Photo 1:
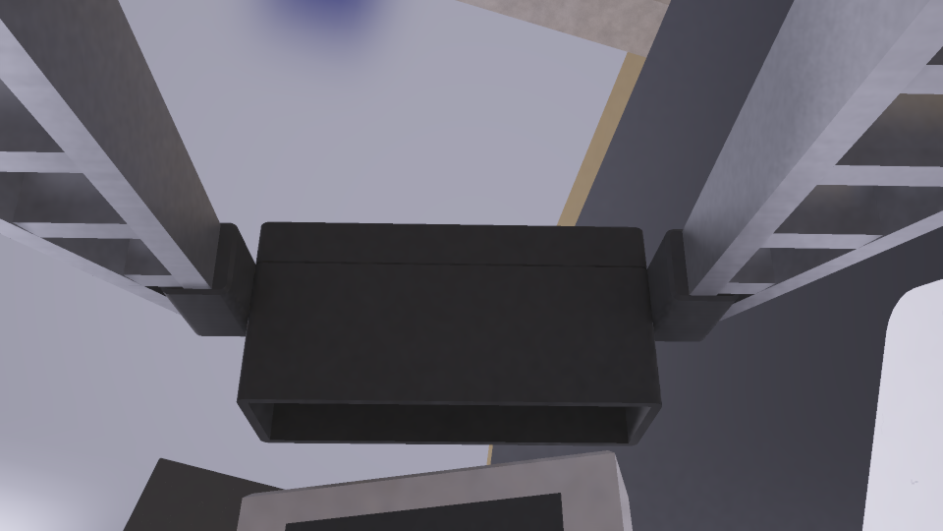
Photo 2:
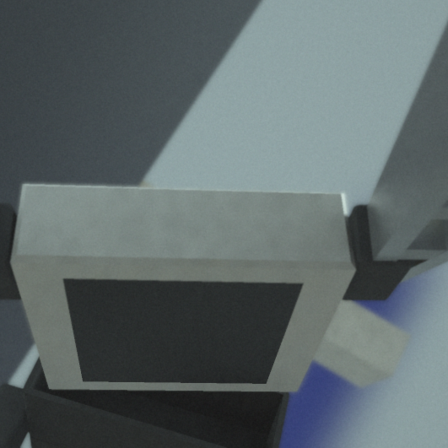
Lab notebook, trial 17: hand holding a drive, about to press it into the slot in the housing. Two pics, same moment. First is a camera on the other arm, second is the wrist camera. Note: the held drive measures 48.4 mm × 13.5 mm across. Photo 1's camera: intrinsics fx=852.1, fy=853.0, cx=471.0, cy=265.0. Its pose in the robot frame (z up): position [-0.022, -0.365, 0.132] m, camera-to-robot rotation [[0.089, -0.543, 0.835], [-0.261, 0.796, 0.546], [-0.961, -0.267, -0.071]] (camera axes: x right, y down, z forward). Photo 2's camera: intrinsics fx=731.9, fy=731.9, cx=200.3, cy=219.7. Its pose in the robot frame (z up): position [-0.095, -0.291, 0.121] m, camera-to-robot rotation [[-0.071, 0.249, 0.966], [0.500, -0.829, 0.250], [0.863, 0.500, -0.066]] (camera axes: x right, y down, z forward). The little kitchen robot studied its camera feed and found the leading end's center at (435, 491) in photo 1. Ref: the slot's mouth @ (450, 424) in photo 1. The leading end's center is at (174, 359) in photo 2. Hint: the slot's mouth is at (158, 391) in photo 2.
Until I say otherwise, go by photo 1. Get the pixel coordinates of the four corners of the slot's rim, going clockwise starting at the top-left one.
(247, 402), (651, 406), (628, 443), (269, 440)
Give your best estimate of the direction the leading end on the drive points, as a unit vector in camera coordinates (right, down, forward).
[0.00, -0.78, 0.62]
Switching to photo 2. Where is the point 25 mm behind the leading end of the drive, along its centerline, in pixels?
(179, 302)
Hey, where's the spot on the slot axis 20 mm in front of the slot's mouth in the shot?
(166, 336)
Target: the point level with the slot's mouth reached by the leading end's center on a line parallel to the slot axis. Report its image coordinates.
(171, 380)
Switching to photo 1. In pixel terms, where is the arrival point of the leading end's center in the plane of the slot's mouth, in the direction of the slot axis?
(437, 431)
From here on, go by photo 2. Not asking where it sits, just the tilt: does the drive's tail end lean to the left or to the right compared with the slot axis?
Left
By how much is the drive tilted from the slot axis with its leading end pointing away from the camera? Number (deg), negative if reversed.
10
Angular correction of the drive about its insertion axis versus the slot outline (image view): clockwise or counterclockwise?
clockwise
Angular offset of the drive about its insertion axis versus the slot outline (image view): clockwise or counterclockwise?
counterclockwise
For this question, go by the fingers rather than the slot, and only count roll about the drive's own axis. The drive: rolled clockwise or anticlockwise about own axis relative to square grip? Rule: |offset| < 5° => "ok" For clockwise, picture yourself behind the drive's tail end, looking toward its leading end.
ok
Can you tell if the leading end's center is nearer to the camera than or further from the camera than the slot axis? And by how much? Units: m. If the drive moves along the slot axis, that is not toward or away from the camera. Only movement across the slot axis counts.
0.003 m further
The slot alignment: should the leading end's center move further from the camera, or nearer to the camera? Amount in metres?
0.003 m nearer
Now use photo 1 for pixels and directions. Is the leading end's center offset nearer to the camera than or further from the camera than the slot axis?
Further
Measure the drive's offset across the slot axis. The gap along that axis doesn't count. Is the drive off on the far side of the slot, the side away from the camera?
Yes
